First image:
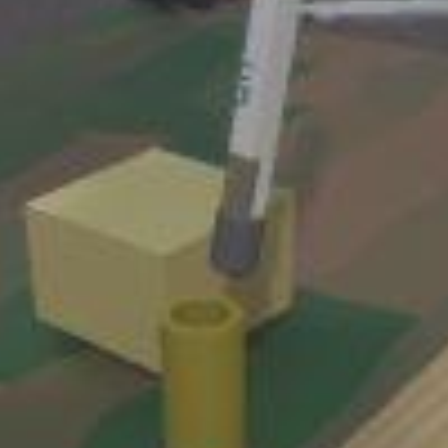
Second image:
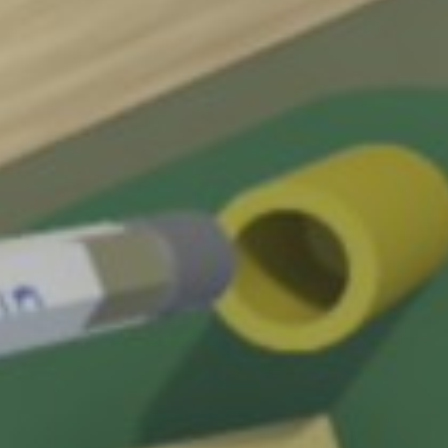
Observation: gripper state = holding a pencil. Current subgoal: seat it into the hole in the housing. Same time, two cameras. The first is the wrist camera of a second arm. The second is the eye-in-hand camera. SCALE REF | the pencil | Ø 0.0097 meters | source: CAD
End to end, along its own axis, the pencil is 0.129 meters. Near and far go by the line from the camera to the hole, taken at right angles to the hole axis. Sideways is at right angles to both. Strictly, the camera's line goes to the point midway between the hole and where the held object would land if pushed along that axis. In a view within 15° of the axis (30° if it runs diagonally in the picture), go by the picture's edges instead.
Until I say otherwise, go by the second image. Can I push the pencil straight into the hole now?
No. Swing the pencil's back end 7° toward the bottom of the picture and 7° toward the viewer, pivoting on its leading end. Shift the pencil 4.9 mm toward the bottom of the picture and 4.3 mm toward the viewer. Then guide it straight in.
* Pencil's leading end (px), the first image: (232, 268)
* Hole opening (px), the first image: (201, 313)
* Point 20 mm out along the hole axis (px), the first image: (197, 222)
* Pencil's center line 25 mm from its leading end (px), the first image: (252, 149)
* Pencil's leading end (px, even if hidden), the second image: (194, 258)
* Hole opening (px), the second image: (287, 267)
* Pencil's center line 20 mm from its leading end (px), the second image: (83, 280)
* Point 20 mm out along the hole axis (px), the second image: (221, 303)
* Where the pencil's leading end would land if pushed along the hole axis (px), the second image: (225, 243)
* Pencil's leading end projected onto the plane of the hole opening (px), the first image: (232, 309)
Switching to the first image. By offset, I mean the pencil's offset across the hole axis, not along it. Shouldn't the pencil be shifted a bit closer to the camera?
Yes
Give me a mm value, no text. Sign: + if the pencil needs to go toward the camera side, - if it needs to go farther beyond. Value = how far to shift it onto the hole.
1.4
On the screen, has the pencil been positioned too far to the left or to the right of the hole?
It has been positioned too far to the right.
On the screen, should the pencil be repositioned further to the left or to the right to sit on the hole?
It should be repositioned further to the left.
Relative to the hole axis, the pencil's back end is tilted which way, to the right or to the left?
Right
